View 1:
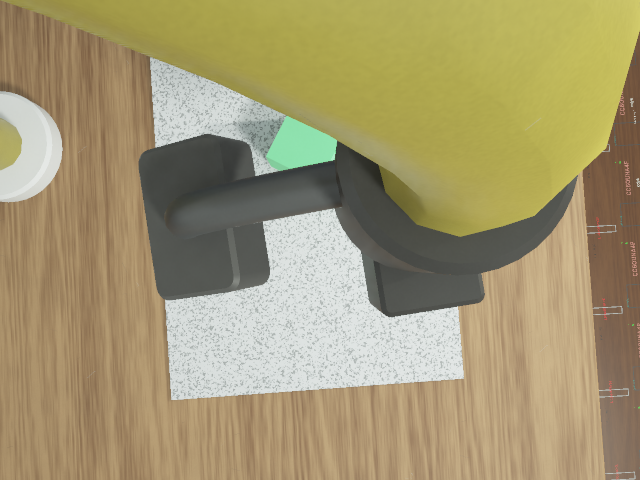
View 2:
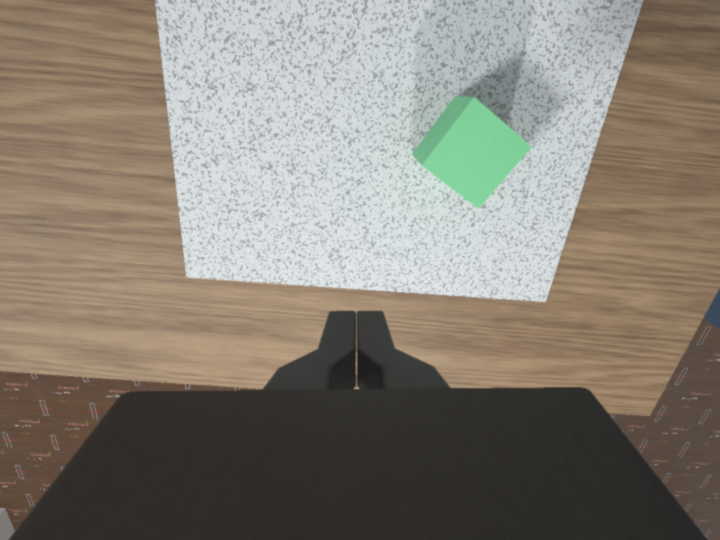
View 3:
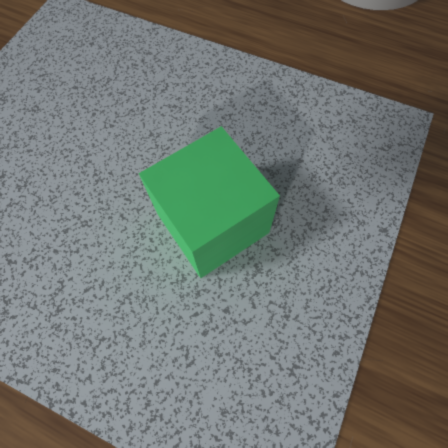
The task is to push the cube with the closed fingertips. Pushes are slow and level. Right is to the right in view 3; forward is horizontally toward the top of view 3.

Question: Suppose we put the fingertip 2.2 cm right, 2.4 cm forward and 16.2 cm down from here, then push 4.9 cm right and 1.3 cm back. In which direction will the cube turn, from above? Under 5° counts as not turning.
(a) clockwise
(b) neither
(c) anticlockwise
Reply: c
